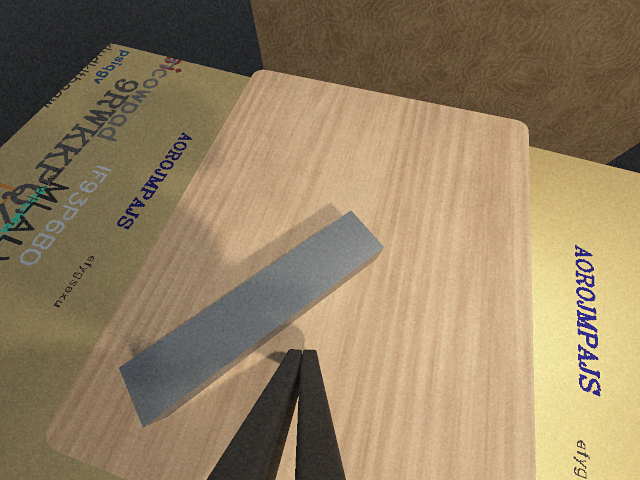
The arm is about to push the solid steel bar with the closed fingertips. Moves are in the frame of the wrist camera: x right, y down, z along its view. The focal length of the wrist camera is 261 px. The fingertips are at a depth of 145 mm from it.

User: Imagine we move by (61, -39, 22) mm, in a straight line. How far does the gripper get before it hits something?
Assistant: All the way

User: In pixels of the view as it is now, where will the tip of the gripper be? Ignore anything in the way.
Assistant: (400, 286)

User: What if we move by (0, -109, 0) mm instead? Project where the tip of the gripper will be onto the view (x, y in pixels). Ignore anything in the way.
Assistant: (302, 167)
